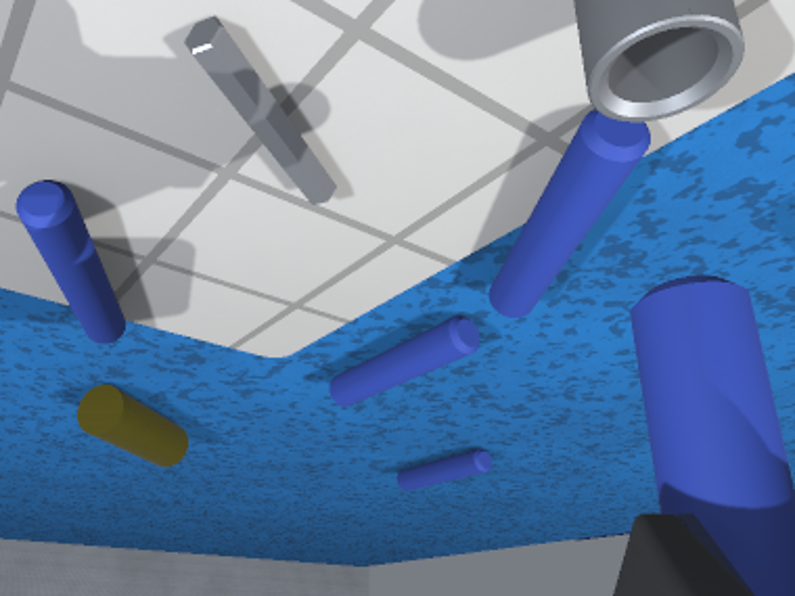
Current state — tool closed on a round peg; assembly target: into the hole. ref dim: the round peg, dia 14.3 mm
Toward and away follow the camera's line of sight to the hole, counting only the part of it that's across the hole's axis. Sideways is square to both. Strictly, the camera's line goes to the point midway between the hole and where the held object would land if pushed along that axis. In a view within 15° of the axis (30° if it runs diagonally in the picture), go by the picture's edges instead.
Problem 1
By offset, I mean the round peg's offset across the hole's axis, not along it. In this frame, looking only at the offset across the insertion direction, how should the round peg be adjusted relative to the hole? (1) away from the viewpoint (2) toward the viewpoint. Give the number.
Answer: 2

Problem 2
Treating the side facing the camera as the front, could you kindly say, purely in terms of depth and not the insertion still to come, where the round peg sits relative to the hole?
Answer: Behind it

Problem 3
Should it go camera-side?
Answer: Yes.

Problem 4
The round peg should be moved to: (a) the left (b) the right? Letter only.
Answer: b
